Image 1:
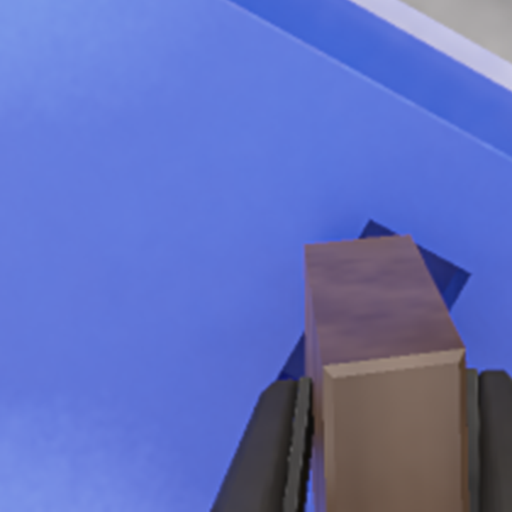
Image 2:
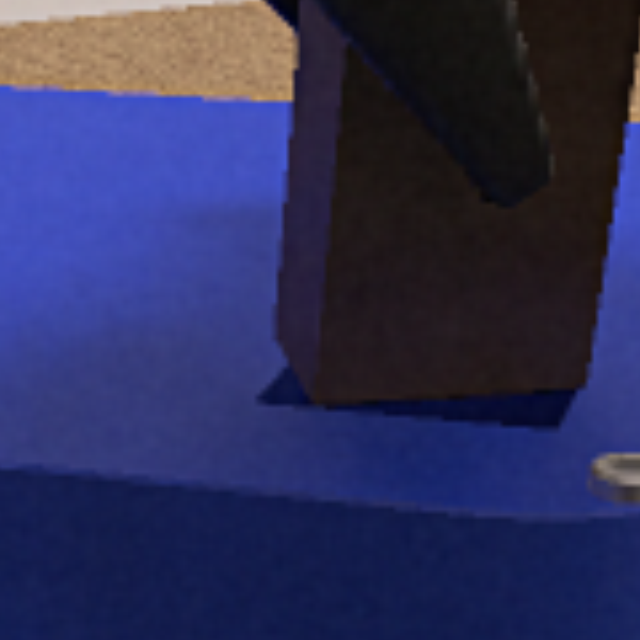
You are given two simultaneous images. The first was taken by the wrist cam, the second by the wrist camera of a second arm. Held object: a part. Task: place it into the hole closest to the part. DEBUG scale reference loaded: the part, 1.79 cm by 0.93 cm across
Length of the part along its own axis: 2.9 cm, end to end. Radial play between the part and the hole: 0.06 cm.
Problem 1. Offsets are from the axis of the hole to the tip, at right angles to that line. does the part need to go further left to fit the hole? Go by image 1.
no
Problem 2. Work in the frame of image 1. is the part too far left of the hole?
yes
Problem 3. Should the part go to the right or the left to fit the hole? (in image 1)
It should go to the right.
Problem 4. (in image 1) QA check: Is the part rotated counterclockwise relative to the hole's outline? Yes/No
Yes
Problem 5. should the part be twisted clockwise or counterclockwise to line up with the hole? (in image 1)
clockwise
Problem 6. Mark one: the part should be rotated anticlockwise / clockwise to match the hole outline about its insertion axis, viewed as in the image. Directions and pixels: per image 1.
clockwise
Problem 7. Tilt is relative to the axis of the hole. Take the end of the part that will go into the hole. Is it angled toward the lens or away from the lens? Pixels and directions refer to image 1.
Away from the lens
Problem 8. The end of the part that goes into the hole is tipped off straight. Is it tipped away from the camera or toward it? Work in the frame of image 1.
away
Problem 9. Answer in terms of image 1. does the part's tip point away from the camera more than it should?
yes
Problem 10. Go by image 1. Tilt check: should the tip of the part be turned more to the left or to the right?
right
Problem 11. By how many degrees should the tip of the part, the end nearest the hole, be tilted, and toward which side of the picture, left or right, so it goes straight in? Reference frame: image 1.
9° to the right
